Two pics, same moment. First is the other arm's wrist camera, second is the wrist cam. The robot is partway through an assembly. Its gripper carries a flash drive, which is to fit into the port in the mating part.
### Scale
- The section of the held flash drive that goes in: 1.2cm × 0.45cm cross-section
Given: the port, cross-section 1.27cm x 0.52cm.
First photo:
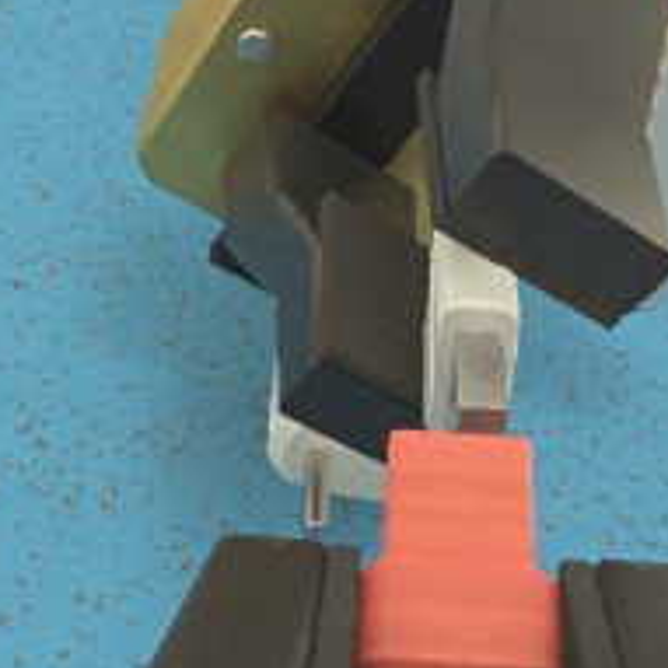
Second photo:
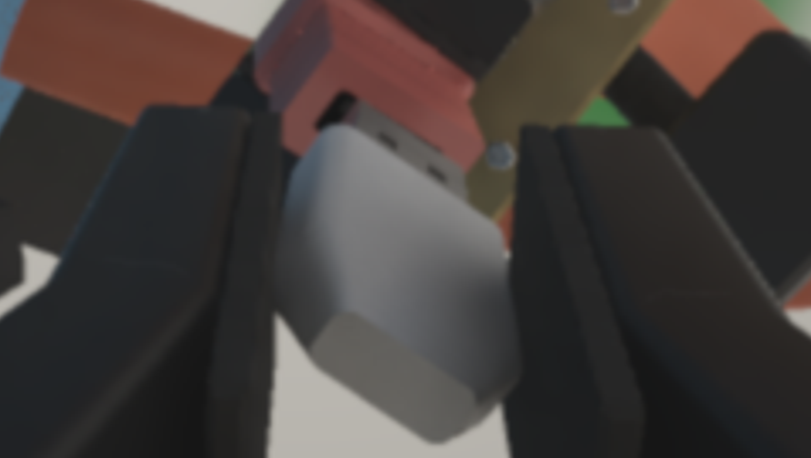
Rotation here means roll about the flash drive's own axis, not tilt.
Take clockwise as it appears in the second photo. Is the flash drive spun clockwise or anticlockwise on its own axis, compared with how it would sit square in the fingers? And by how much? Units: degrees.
32° clockwise
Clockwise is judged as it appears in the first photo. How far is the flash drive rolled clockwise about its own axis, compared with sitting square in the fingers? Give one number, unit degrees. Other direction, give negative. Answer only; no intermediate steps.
-32
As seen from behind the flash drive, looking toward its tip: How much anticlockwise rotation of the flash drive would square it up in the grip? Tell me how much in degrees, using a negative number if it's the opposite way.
32
